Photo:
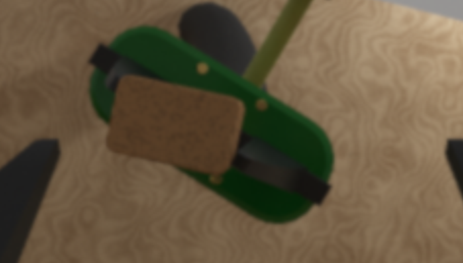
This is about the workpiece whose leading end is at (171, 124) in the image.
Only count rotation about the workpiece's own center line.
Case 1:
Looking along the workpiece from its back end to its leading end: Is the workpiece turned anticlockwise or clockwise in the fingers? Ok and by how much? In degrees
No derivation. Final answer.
Clockwise, 19.4°
